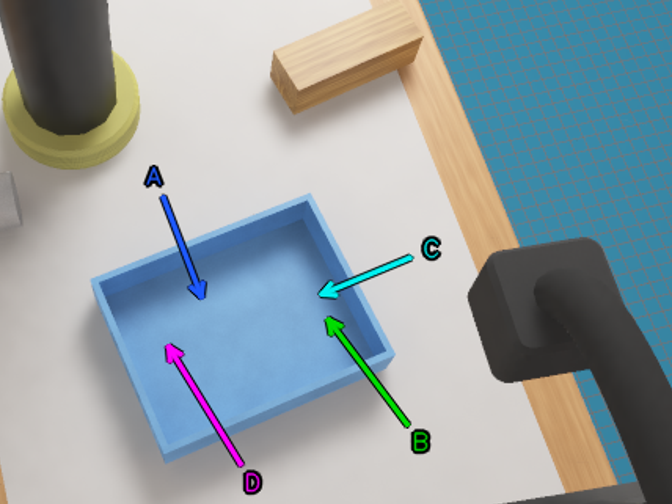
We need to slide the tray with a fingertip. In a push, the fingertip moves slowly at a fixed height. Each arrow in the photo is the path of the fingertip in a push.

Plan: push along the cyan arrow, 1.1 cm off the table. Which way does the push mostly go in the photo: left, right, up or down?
left

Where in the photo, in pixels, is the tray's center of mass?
(239, 327)

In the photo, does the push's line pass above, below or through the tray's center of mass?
Through it

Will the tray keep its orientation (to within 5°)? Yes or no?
Yes
